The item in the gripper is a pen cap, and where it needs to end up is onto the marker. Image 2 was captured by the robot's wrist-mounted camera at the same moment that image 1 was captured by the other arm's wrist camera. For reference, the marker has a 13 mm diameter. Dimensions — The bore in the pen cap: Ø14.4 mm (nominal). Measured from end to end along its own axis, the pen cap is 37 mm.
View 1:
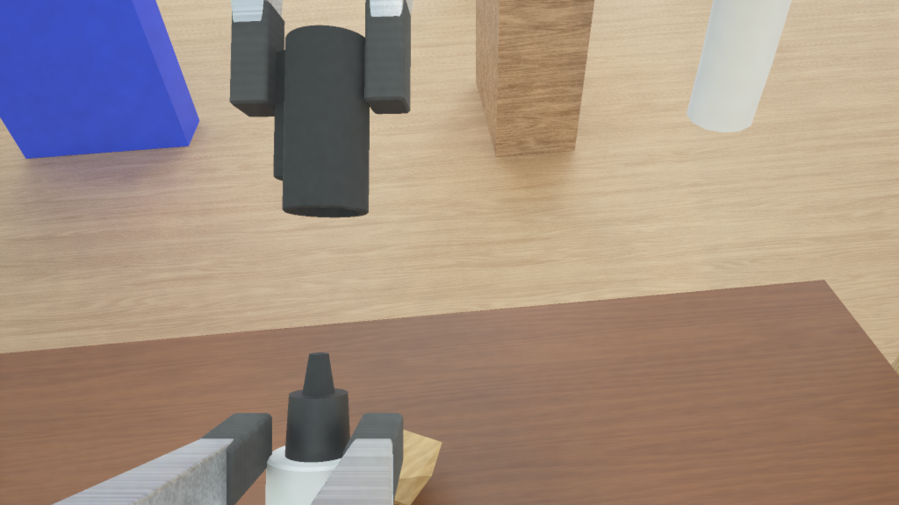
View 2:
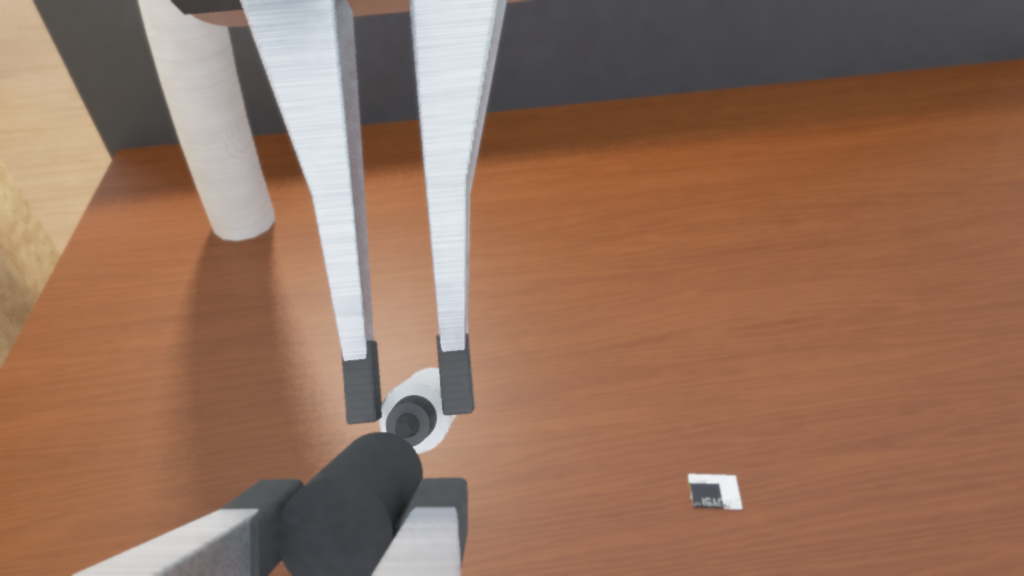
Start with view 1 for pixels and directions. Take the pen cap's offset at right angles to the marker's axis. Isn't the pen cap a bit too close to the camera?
No
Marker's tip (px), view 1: [319, 353]
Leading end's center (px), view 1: [326, 212]
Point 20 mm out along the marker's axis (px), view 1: [319, 255]
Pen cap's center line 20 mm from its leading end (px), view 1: [327, 119]
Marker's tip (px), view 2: [402, 430]
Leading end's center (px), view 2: [380, 474]
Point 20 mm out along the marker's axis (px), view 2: [388, 446]
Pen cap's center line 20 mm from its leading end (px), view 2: [358, 503]
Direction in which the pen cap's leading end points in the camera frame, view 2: [0.00, 0.01, 1.00]
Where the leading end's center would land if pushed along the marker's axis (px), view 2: [402, 446]
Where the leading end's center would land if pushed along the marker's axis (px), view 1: [324, 351]
